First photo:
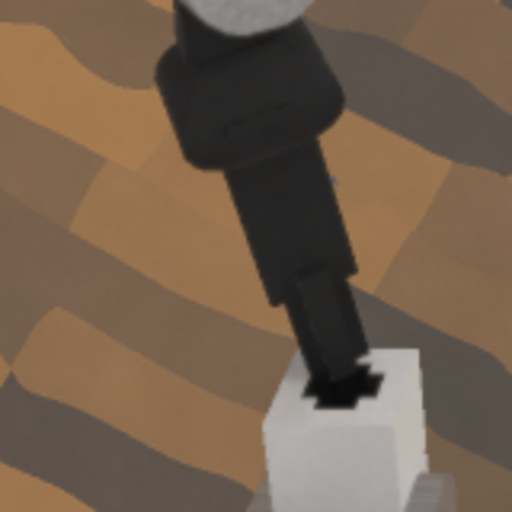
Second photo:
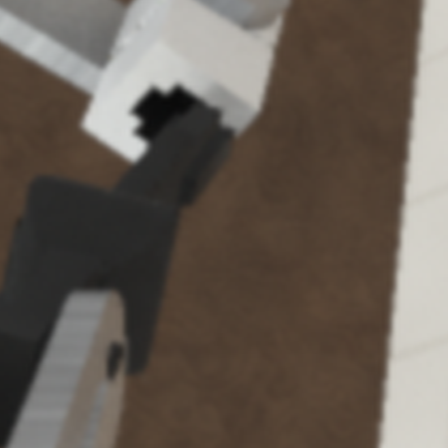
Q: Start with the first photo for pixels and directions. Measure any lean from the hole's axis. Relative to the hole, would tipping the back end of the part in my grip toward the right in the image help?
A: Yes
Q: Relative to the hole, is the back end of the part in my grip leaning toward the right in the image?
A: No
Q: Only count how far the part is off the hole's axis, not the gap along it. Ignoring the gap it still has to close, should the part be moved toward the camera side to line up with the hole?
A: Yes
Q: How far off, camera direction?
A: 3 mm too far from the camera.
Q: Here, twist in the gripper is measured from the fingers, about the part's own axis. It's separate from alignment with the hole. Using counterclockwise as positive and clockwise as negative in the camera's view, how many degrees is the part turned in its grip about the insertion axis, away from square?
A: -12°
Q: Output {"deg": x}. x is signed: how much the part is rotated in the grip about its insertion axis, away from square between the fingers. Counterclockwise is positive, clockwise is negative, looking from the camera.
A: {"deg": -12}
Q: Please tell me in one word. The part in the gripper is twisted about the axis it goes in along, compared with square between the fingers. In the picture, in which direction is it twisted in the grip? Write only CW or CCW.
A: CW
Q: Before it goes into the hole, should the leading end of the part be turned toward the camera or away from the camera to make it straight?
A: toward
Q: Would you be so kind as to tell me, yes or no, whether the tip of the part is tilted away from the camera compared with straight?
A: Yes
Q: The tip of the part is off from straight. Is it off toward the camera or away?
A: away
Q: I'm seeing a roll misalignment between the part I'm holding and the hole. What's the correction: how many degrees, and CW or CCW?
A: 28° CW
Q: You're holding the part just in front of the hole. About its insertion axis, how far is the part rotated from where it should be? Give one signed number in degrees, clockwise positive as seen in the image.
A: -28°
